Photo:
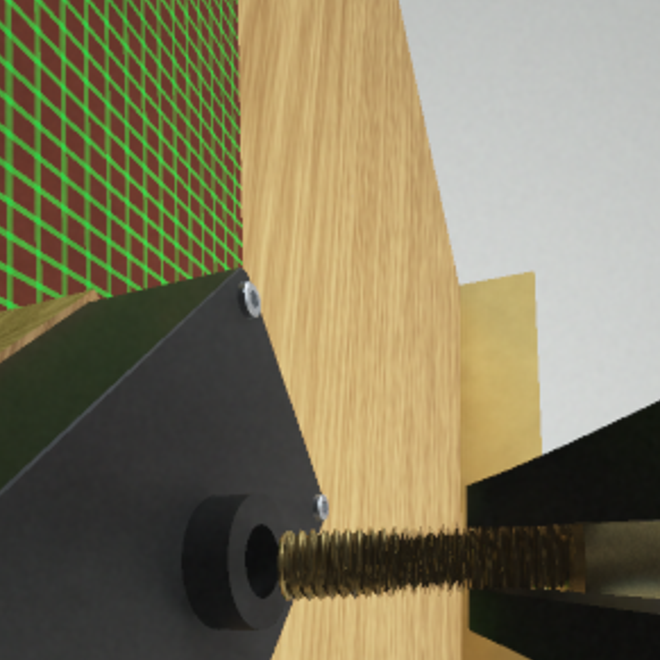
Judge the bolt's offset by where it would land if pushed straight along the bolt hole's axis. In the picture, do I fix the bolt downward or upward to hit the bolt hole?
Fix it upward in the picture.
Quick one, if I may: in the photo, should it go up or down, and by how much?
Up, 1 mm
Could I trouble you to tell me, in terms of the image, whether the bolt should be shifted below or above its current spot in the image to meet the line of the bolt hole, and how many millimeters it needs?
Above, 1 mm
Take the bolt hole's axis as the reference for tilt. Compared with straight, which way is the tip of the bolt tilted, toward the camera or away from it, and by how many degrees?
Toward the camera, 11°
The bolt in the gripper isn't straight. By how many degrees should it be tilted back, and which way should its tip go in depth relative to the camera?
11°, tip away from the camera
